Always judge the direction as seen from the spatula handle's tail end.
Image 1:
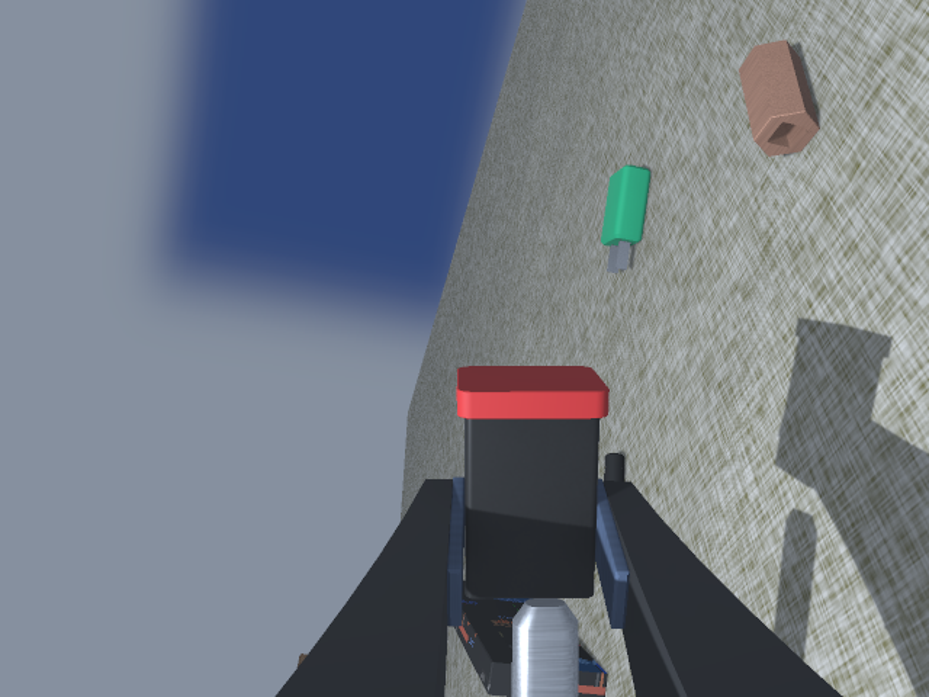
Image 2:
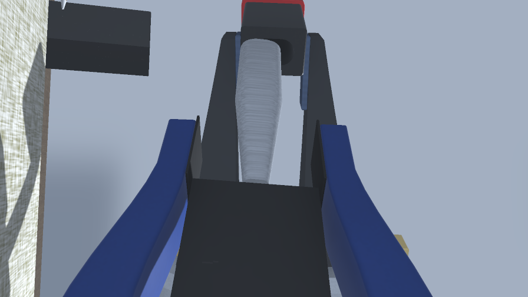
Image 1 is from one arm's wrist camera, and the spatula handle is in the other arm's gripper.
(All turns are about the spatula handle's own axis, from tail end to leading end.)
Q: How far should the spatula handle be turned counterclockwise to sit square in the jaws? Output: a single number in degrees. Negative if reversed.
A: 3
